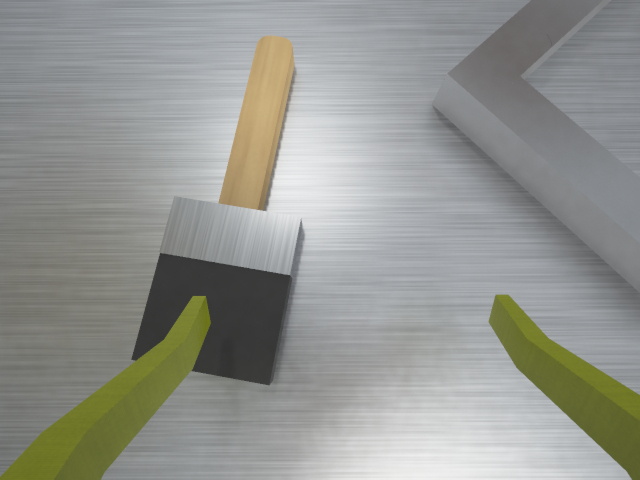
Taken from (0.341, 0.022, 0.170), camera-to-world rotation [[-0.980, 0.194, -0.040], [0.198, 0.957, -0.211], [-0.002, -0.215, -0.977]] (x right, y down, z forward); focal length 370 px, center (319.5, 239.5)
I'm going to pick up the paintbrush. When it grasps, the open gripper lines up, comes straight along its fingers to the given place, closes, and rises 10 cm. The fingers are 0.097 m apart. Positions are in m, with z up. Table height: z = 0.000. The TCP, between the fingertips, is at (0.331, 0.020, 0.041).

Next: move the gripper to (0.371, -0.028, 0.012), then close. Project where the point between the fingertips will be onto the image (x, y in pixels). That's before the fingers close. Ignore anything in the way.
(232, 222)

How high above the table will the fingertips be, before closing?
0.012 m

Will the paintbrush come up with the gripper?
Yes

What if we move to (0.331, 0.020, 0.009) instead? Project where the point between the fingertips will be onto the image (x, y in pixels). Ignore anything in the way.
(344, 311)

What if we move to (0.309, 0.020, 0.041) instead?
(411, 296)
